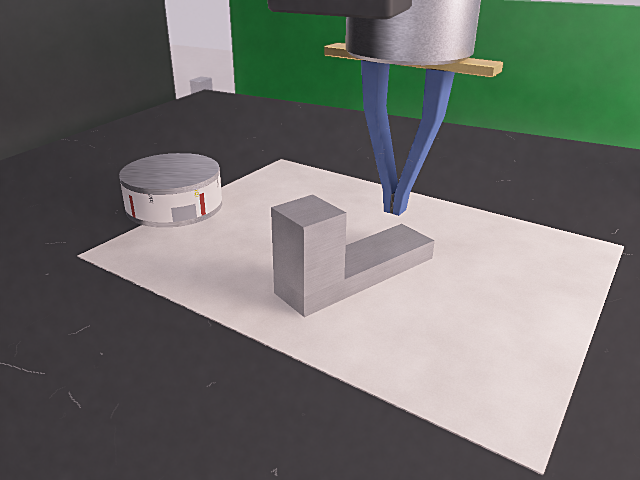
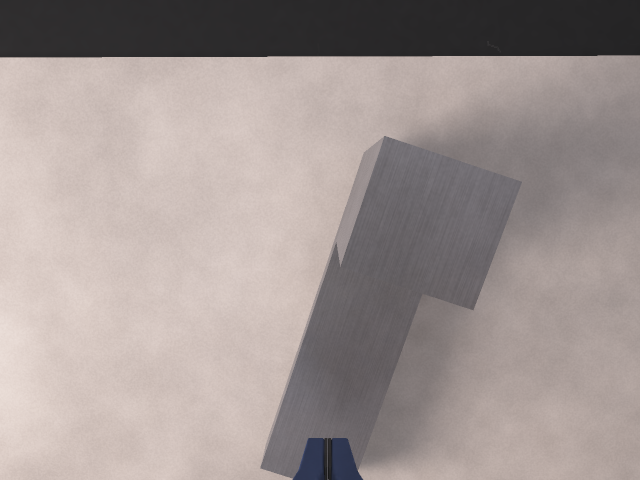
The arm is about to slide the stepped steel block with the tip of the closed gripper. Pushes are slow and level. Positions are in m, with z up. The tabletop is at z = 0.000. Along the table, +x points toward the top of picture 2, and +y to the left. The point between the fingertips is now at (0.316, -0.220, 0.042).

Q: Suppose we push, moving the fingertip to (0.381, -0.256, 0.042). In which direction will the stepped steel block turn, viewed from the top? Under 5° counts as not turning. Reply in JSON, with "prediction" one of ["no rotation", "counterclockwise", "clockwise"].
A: {"prediction": "counterclockwise"}

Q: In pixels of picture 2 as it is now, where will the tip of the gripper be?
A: (451, 249)

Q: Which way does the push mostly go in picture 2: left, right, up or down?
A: up
